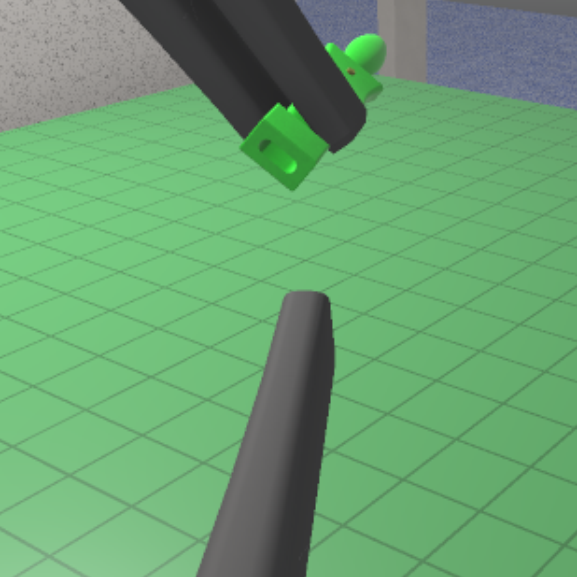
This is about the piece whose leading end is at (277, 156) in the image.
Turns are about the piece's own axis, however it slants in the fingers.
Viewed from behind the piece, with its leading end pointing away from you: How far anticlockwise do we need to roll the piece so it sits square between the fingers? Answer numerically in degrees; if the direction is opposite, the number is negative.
14
